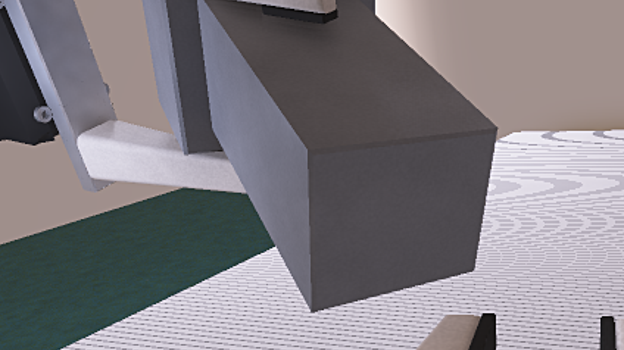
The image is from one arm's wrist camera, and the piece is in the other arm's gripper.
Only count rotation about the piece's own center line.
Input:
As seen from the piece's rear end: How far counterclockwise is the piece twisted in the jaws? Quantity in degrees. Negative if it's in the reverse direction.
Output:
6
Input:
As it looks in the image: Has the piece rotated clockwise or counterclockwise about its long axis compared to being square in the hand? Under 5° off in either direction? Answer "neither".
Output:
Clockwise
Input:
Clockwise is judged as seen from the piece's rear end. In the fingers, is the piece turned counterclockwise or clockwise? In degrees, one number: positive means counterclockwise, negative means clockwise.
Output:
6
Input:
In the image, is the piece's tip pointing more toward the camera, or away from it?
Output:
Toward
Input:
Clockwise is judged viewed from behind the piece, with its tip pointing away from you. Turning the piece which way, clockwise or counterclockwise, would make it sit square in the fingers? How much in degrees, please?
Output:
Clockwise, 6°
